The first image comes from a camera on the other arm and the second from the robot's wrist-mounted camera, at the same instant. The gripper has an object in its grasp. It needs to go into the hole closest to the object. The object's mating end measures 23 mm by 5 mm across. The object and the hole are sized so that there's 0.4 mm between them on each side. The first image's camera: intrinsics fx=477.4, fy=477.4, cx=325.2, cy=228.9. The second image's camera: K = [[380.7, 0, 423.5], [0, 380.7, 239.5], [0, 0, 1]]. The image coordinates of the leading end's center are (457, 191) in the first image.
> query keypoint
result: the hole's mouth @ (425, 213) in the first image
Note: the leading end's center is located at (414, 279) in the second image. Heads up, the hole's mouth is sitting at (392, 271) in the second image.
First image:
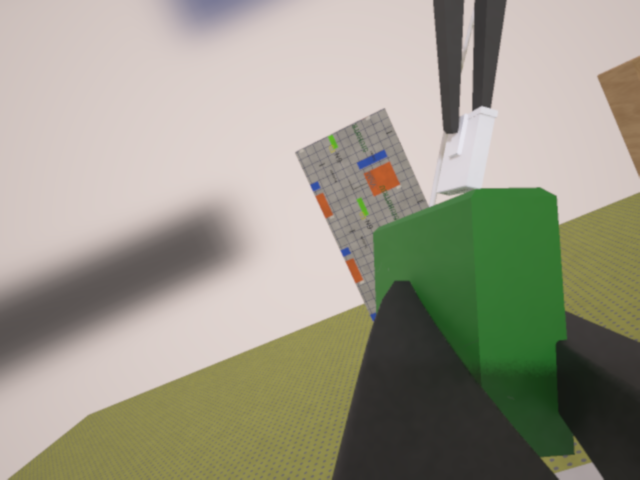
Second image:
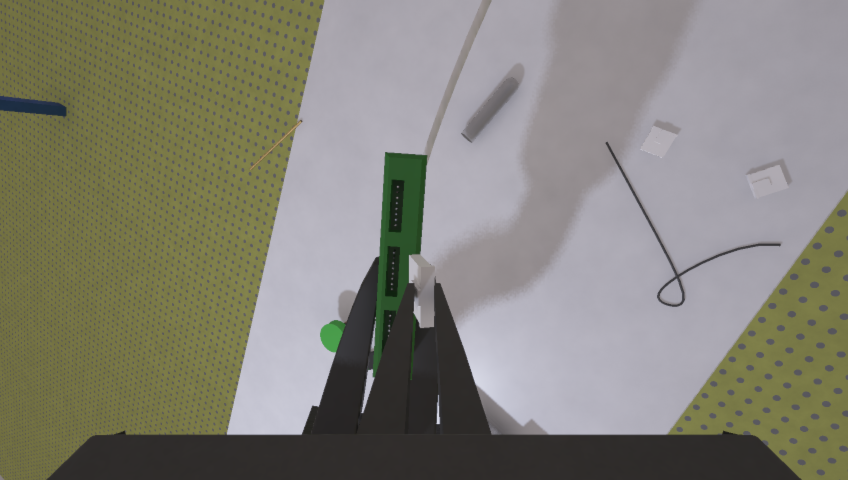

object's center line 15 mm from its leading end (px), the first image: (465, 146)
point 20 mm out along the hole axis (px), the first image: (422, 152)
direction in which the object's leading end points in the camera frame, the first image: [-0.20, 0.98, -0.05]
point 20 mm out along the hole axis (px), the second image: (388, 281)
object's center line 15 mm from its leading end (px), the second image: (422, 289)
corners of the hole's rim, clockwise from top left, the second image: (387, 246), (400, 246), (397, 297), (384, 296)
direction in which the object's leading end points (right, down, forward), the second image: [-0.23, -0.18, 0.96]
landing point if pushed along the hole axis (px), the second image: (414, 276)
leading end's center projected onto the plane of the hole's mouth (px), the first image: (458, 212)

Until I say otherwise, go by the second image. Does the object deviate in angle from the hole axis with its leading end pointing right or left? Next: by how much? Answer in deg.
13 degrees left

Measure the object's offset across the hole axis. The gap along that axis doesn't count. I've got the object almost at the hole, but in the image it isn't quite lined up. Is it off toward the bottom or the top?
bottom

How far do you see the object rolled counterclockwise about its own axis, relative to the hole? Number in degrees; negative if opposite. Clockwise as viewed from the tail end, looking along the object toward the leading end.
4

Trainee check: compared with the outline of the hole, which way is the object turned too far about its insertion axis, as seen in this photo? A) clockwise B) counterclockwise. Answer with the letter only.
B

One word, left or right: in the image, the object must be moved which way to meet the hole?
left

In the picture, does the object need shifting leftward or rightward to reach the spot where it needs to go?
It needs shifting leftward.

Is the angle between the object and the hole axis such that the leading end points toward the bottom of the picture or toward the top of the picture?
up

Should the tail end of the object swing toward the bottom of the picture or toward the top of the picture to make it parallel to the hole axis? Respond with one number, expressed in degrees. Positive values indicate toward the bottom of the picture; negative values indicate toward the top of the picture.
-4

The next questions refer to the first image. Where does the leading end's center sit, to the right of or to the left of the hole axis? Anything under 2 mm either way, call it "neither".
right

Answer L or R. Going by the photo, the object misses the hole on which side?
R
